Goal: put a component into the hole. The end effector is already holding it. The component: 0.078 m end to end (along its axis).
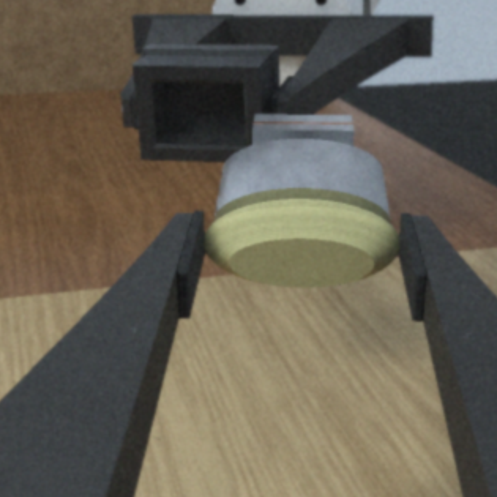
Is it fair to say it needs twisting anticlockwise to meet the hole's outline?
Yes
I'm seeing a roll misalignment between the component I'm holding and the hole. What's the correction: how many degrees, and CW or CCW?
2° CCW
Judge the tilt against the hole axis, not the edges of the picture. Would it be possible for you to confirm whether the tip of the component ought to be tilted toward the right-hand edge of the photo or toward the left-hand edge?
It ought to be tilted toward the right-hand edge.
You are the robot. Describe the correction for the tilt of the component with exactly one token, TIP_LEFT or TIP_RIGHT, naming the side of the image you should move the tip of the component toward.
TIP_RIGHT
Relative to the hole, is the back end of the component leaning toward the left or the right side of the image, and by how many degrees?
Toward the right side, 9 degrees
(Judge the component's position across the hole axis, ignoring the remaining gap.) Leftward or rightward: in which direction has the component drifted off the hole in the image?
Rightward
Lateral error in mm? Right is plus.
31 mm
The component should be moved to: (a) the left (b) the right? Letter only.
a
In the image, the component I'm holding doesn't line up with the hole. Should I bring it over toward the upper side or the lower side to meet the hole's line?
upper
